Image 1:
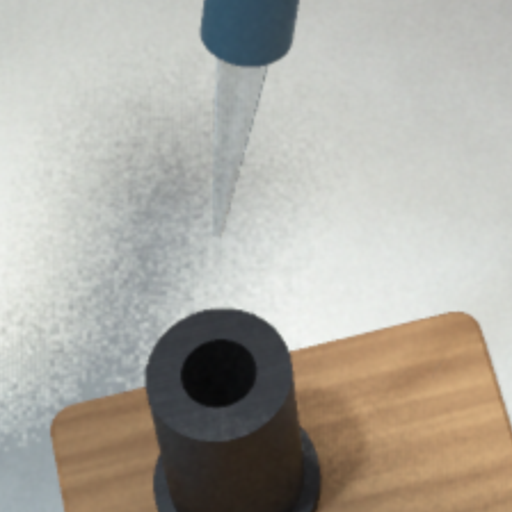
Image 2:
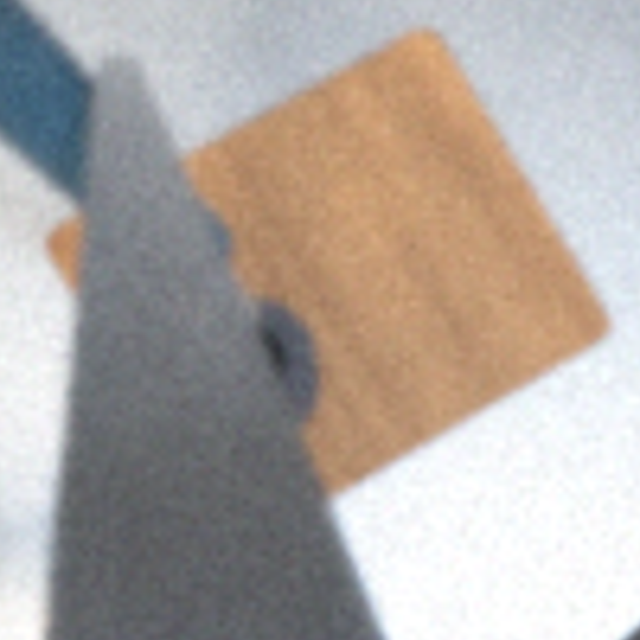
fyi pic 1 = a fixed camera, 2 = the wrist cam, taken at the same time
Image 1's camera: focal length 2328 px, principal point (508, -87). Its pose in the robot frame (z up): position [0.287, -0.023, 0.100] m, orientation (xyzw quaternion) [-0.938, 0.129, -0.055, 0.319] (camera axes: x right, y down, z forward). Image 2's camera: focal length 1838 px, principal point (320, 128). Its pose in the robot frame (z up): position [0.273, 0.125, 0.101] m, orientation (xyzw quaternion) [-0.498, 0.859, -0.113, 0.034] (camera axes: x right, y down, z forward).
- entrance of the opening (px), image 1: (218, 373)
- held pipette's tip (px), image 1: (217, 234)
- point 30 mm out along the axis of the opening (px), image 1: (197, 249)
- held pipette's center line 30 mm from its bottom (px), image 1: (246, 34)
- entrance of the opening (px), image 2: (255, 360)
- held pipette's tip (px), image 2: (254, 313)
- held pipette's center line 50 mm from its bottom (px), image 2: (136, 196)
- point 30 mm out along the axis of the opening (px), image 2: (260, 334)
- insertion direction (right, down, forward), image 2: [-0.05, 0.23, 0.97]
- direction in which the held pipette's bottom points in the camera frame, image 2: [0.20, 0.32, 0.93]
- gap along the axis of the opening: 33.1 mm
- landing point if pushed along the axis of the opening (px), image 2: (249, 343)
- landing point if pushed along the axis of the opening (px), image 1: (238, 372)
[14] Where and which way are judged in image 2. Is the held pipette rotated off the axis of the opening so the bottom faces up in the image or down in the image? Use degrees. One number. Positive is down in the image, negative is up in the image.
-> 6
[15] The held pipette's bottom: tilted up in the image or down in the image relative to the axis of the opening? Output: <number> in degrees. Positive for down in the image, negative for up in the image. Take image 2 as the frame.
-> 6
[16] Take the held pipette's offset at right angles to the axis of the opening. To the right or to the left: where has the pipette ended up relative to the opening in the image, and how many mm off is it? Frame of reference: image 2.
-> To the left, 0.7 mm
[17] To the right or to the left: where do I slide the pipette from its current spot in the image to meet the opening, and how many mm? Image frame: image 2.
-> To the right, 0.7 mm
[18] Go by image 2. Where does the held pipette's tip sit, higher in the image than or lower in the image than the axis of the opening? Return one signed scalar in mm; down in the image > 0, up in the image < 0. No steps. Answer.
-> -2.3
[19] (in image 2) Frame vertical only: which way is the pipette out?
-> Toward the top
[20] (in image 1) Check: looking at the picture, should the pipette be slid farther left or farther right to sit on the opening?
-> Farther left
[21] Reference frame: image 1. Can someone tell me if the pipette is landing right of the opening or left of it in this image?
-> It's landing right of it.
